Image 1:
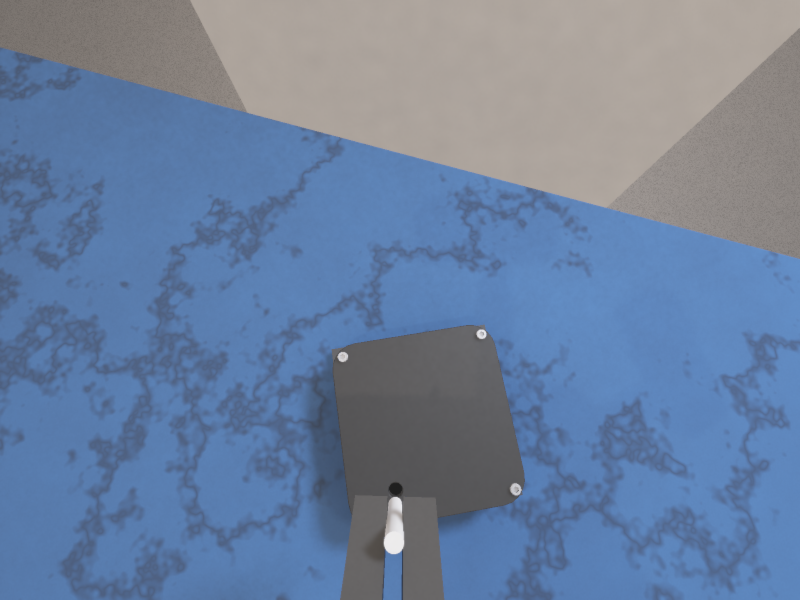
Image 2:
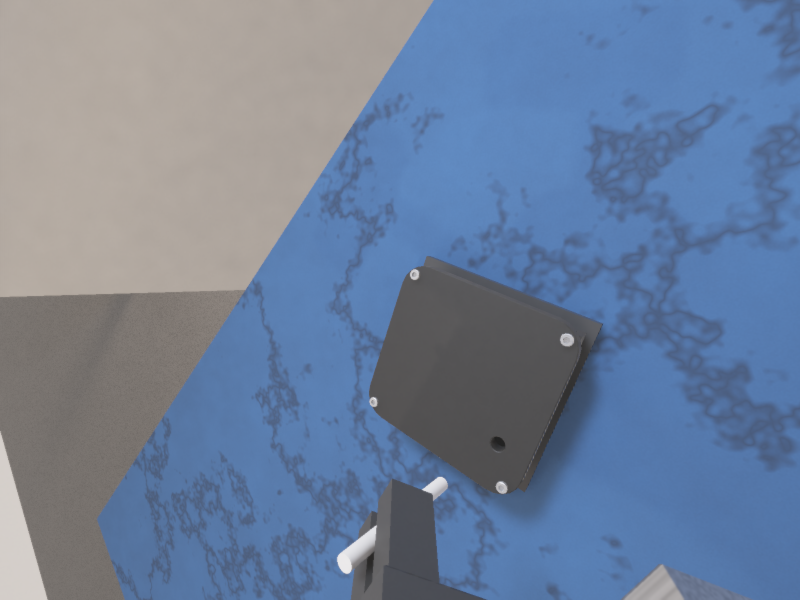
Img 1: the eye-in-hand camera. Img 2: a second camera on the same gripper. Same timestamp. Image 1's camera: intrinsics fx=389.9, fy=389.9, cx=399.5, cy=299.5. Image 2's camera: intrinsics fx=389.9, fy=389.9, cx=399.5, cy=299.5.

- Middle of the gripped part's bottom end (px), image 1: (395, 504)
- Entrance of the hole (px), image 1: (395, 490)
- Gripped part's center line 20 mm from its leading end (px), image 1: (394, 518)
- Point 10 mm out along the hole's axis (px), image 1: (395, 495)
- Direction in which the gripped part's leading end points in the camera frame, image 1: [-0.01, 0.31, 0.95]
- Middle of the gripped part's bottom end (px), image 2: (441, 483)
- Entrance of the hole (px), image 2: (497, 444)
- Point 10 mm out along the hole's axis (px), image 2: (488, 454)
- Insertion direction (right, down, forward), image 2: [0.54, -0.05, 0.84]
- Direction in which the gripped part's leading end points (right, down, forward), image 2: [0.58, -0.02, 0.81]
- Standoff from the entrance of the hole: 41.5 mm
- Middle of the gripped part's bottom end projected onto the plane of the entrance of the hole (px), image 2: (488, 437)
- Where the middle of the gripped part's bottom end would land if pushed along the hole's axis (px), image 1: (395, 479)
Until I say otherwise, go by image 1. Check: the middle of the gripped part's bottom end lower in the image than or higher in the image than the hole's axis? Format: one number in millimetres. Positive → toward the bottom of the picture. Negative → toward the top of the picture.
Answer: -4.1
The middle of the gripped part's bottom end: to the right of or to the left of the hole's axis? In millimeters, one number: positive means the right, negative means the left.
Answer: -0.1
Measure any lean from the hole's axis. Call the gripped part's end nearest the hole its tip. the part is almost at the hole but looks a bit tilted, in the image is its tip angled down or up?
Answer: its tip is angled down.
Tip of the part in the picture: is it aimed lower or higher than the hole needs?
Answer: lower
